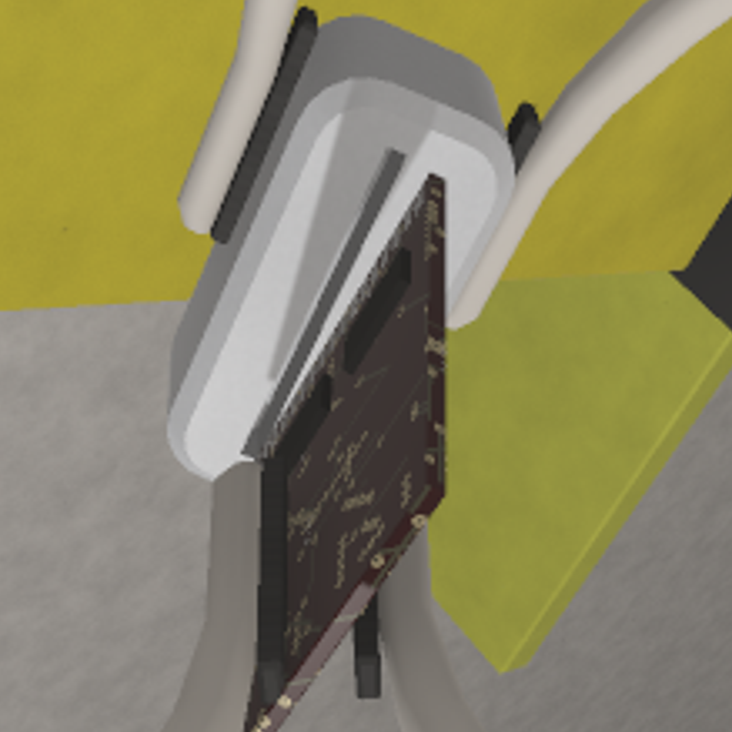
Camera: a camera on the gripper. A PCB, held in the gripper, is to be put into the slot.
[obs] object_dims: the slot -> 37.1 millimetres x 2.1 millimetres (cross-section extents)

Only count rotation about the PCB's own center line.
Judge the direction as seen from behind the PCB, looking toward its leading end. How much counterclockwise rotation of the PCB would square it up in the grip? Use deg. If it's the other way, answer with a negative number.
32

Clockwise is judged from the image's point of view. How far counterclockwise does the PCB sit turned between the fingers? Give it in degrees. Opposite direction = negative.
-32
